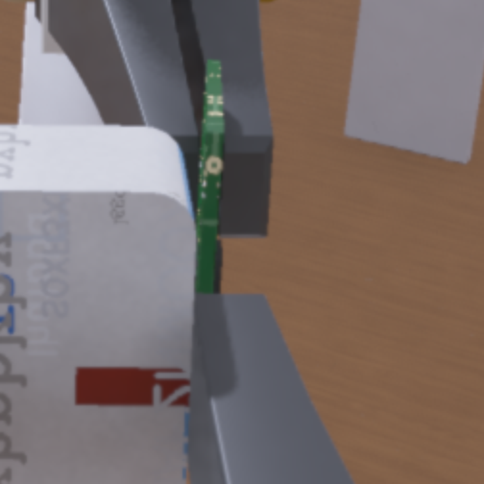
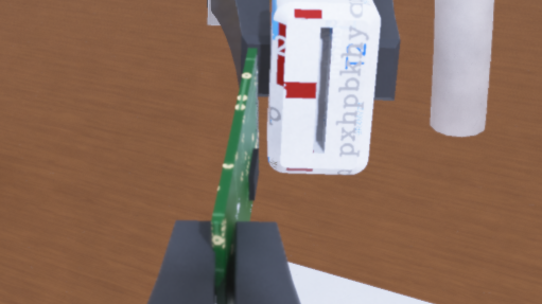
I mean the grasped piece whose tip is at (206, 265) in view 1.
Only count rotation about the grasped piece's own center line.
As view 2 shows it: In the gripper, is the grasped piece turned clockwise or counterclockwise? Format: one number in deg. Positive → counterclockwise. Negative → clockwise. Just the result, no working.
3
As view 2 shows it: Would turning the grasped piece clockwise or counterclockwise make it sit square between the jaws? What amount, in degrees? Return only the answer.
3° clockwise
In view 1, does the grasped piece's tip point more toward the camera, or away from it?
toward
